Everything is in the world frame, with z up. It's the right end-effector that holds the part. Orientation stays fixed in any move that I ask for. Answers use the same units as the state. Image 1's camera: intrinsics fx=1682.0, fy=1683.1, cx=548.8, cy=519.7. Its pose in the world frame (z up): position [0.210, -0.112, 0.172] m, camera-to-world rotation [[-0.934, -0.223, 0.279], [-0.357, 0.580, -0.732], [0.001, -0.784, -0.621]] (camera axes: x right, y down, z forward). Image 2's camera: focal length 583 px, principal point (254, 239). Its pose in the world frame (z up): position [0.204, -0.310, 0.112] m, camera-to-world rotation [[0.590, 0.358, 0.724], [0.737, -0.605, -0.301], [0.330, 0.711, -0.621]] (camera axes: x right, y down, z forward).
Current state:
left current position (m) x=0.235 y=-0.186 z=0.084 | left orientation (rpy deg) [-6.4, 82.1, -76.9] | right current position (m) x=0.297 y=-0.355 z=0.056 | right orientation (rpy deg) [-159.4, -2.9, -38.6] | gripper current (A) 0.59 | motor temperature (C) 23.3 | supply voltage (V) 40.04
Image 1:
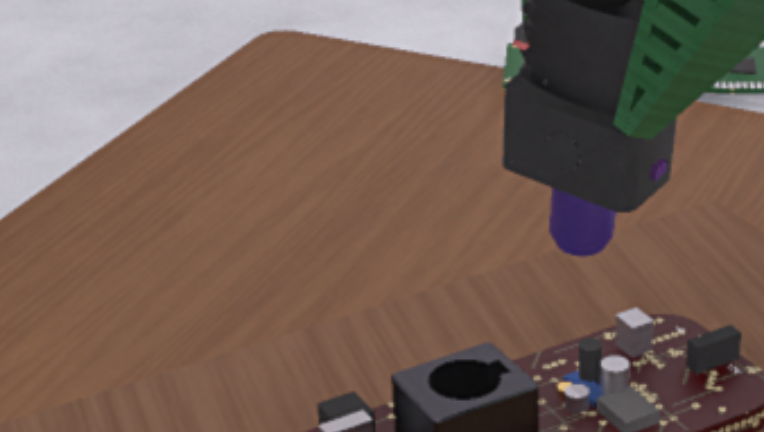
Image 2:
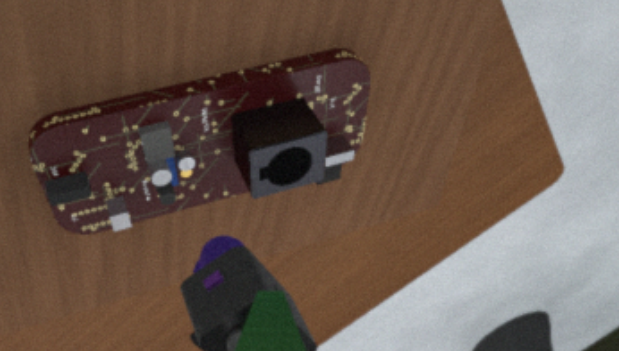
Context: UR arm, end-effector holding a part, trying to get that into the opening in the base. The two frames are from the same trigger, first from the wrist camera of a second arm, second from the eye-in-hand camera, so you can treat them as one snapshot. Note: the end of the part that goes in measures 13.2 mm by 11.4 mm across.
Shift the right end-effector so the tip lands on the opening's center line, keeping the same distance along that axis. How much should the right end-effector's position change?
x=0.014 y=0.021 z=0.000
